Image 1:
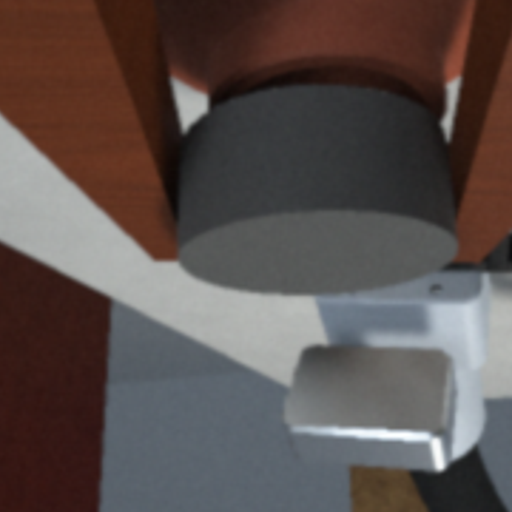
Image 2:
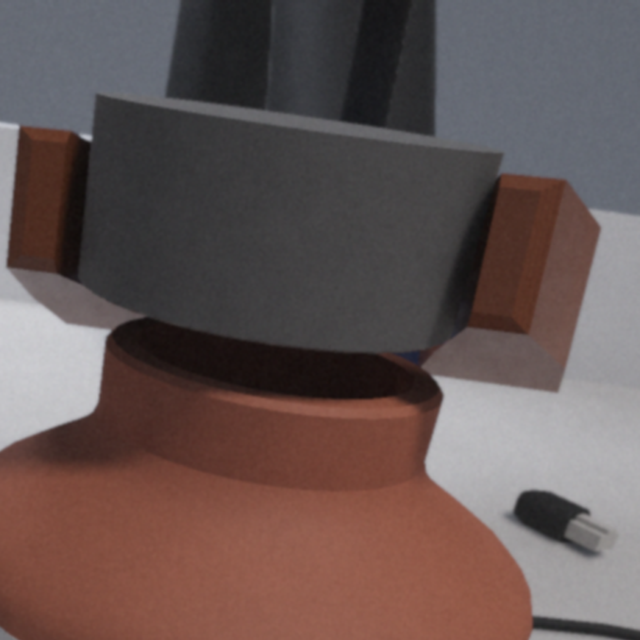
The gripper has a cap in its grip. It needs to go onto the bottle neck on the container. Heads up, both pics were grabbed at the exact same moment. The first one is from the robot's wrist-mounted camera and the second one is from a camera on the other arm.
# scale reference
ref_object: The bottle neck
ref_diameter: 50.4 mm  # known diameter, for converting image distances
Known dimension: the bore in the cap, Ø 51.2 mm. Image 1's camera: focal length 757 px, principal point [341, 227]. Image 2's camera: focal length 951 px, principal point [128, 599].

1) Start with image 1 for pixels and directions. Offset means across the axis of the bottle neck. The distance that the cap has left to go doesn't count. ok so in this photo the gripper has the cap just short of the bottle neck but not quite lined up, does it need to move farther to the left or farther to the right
farther to the right
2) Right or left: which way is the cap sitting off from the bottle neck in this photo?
left
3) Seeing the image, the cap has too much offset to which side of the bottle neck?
The left
